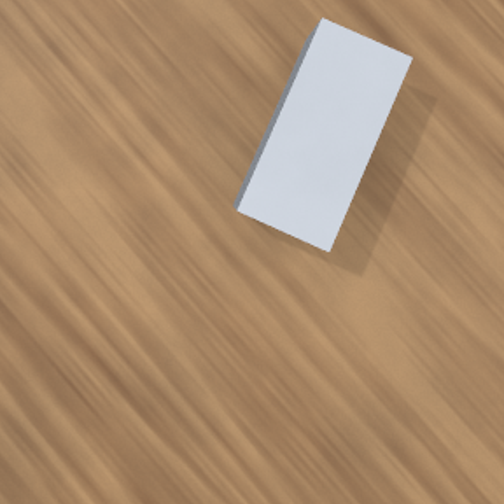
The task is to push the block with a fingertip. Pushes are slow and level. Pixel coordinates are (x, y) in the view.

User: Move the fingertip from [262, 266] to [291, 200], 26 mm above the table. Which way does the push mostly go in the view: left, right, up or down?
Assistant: up

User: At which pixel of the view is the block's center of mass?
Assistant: [316, 136]

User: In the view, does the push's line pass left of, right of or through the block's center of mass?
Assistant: Through it

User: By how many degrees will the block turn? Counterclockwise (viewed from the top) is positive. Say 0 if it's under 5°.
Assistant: 0
